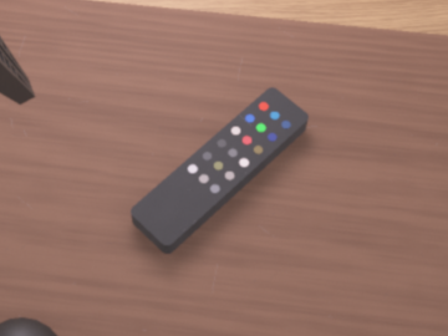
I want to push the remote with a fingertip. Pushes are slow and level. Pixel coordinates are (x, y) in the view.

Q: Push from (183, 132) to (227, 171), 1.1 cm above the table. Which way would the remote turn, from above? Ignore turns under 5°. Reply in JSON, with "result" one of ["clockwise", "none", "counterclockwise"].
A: {"result": "none"}
